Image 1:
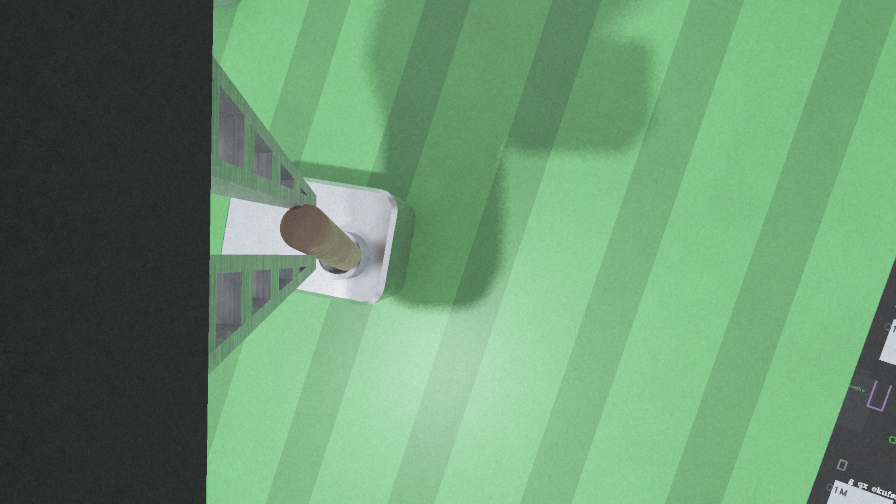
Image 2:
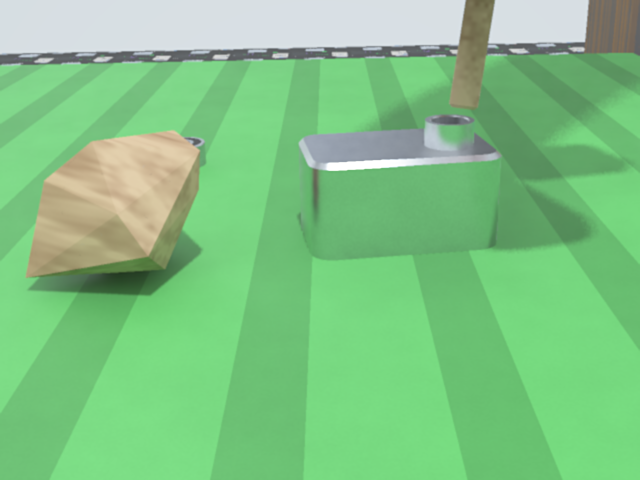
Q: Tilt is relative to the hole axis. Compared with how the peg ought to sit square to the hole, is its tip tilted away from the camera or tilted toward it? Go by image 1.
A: Away from the camera
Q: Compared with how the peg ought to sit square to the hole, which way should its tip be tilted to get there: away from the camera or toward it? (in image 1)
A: Toward it
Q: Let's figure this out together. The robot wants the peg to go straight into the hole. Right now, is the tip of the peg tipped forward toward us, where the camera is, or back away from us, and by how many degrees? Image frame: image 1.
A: Back away from us, 12 degrees.
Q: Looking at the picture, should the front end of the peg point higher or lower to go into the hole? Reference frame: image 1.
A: higher
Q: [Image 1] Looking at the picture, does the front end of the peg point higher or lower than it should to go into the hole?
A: lower
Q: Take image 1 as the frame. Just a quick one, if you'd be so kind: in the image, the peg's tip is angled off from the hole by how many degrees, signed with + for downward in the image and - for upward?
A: +7°
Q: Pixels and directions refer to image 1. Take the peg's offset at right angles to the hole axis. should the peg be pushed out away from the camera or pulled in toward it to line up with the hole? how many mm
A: pushed out away from the camera, 5 mm
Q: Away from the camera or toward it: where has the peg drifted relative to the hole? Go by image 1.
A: Toward it
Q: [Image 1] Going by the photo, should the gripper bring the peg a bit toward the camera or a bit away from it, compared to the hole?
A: A bit away from the camera, 5 mm.
